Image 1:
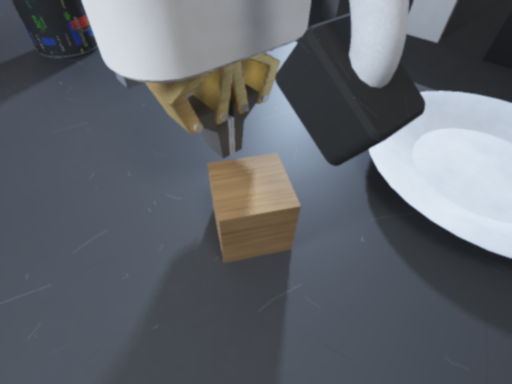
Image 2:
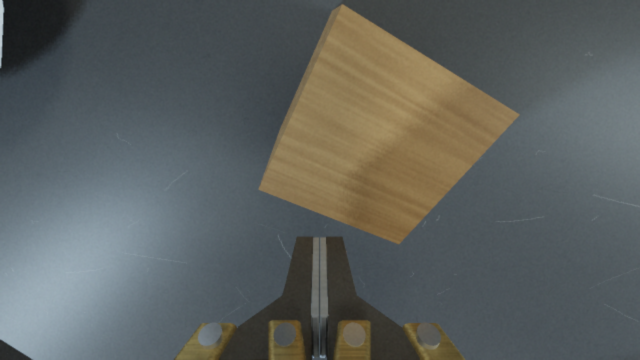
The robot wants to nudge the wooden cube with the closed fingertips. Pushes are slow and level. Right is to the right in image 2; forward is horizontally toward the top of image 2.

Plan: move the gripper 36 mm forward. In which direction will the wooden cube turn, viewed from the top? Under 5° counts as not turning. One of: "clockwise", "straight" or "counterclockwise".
clockwise
